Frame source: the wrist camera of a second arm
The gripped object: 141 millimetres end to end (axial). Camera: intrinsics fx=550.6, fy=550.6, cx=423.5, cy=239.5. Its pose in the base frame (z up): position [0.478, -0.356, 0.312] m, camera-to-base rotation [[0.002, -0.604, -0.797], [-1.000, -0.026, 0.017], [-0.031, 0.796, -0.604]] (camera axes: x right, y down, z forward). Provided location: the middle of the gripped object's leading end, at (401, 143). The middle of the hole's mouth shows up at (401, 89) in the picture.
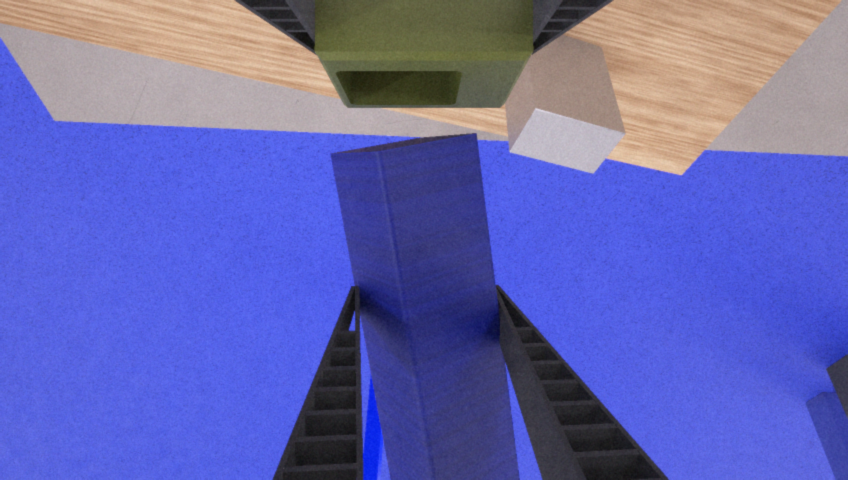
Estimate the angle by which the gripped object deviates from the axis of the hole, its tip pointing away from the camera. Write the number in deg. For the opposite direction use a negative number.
-14
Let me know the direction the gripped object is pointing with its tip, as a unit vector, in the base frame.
[0.76, 0.17, -0.63]
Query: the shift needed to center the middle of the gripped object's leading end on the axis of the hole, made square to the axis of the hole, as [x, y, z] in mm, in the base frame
[2.0, -0.1, 1.4]
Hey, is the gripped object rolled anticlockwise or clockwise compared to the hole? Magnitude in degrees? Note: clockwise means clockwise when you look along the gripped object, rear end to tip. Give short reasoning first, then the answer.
Across its tip, its midline runs from (350, 152) to (447, 135)
Matched to the hole, that would run from (345, 152) to (456, 135)
So it's rolled about 31° clockwise
=> 31° clockwise
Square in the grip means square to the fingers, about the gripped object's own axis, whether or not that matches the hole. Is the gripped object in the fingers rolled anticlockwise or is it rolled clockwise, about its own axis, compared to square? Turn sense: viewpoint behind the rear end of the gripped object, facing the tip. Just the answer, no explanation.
Clockwise
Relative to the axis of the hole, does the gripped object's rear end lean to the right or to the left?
Right
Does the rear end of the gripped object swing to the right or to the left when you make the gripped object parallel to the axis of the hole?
Left
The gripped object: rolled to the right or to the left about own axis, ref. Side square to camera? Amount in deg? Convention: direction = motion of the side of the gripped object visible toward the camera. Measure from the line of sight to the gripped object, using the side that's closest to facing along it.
29° right
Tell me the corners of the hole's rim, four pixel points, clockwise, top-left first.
(334, 70), (462, 70), (455, 105), (351, 105)
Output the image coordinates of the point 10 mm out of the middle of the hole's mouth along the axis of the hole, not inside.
(401, 119)
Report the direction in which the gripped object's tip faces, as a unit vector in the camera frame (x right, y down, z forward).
[-0.15, -0.96, -0.22]
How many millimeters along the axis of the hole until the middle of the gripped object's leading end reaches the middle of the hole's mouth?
17.5 mm
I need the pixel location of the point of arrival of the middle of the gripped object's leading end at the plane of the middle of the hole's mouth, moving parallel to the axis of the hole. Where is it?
(401, 91)
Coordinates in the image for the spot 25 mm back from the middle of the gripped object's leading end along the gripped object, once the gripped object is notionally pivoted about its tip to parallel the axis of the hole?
(401, 217)
